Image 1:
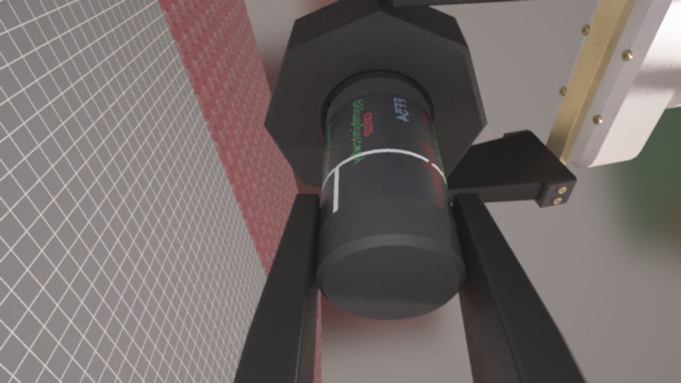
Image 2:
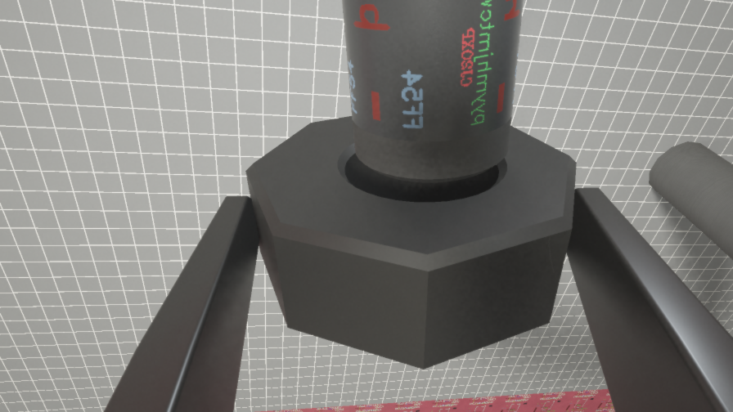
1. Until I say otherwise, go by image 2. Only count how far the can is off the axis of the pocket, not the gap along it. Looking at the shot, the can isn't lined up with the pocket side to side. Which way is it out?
Right
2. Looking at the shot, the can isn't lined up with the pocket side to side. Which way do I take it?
Left
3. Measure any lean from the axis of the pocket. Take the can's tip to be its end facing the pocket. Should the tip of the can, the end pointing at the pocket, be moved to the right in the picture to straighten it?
No
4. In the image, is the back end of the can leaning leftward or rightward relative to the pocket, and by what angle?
Leftward, 2°
